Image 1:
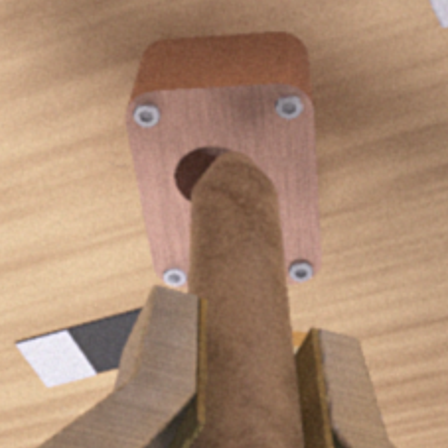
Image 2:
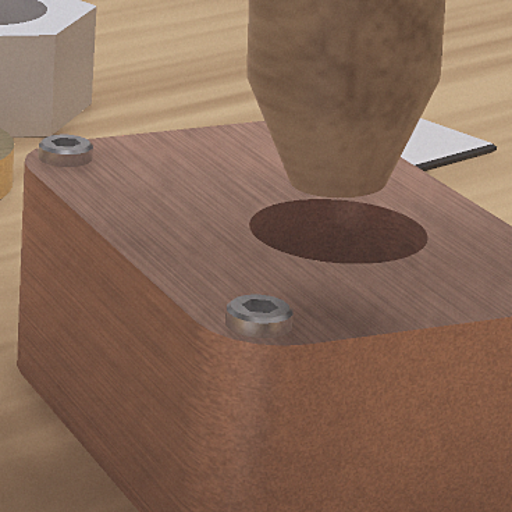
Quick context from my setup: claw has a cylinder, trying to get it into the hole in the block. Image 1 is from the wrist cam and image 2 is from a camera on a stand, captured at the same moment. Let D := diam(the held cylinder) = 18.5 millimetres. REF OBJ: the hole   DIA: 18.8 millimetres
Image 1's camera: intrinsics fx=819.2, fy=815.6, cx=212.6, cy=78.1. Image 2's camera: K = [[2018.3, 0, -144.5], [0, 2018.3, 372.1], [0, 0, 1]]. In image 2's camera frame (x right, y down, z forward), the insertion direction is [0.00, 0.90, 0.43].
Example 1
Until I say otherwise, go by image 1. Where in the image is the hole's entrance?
(212, 178)
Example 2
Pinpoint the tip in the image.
(233, 168)
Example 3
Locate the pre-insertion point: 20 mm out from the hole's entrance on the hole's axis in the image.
(207, 232)
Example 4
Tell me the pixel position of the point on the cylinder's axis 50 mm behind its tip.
(239, 345)
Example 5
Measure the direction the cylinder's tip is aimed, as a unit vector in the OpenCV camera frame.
[0.00, -0.51, 0.86]
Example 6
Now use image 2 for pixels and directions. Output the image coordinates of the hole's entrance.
(337, 230)
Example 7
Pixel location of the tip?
(338, 181)
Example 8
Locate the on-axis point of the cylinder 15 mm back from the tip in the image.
(344, 36)
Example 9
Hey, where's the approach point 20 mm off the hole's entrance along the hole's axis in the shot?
(357, 49)
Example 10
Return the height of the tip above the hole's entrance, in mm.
9.6 mm
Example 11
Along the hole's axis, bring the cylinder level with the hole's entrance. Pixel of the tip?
(328, 269)
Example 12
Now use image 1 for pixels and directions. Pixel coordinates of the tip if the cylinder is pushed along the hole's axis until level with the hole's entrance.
(235, 144)
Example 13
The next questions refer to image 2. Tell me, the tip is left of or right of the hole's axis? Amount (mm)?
left, 0.5 mm
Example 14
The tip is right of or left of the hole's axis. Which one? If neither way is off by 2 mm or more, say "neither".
neither
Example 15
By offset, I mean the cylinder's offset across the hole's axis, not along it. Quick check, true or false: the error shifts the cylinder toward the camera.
True
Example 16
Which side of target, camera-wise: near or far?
Near.
